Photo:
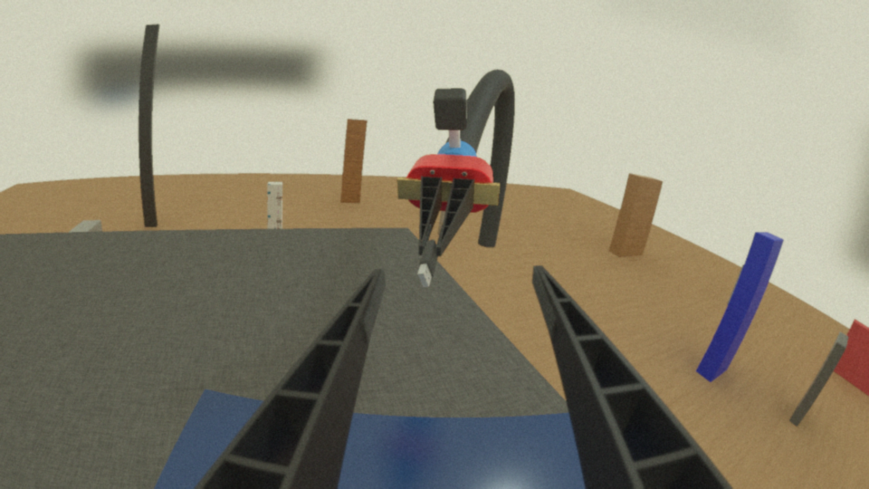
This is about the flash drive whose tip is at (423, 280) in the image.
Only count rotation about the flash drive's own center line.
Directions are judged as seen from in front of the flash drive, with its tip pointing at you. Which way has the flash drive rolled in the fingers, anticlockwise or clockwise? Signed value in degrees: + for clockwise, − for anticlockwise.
-18
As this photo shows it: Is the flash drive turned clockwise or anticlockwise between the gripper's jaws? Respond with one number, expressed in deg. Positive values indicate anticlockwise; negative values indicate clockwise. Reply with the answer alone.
18
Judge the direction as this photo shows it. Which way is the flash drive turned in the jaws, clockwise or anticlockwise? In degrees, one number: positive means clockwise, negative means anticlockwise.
-18
